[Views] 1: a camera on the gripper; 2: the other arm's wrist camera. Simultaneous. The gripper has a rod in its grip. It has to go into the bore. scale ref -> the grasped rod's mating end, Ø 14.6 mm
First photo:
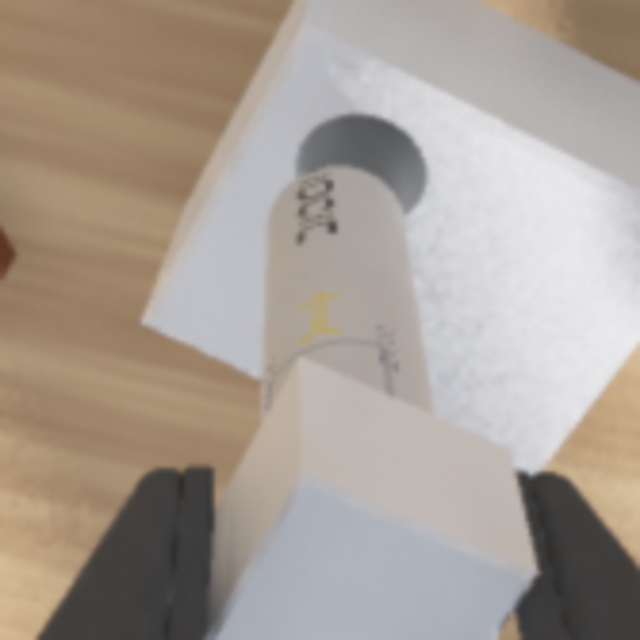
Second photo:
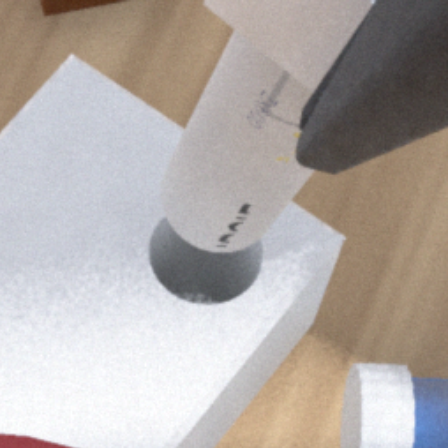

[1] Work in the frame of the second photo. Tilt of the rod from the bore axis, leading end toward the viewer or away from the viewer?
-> away

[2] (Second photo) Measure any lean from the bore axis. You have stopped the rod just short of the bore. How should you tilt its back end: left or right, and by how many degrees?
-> Left, 8°

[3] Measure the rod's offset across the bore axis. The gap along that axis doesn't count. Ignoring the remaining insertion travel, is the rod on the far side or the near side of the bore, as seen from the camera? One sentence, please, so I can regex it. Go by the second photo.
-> It is on the far side.

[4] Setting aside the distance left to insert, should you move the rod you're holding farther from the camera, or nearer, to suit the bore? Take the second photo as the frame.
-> Nearer

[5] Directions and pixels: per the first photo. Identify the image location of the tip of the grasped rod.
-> (335, 231)

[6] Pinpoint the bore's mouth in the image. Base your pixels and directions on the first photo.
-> (360, 172)

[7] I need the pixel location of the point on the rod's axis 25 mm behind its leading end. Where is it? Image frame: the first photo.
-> (342, 337)

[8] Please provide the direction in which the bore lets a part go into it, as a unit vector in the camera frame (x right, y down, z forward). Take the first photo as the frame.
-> [0.14, -0.52, 0.84]

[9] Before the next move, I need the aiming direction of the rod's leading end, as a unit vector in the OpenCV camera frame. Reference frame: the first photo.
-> [0.00, -0.39, 0.92]

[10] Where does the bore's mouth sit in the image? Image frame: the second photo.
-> (205, 252)

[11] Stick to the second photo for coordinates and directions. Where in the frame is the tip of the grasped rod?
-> (219, 194)

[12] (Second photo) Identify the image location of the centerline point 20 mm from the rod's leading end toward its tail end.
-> (258, 133)

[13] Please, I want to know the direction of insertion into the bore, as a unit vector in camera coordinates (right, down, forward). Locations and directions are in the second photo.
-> [0.00, 0.31, 0.95]

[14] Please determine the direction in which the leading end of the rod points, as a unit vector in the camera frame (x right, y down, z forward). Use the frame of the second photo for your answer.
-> [-0.11, 0.15, 0.98]

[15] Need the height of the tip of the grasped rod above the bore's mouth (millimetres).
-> 13

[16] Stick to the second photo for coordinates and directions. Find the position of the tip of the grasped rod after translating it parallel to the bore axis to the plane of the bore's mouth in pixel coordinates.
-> (209, 244)

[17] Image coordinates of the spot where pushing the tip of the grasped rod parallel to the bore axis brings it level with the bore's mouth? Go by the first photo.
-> (350, 169)
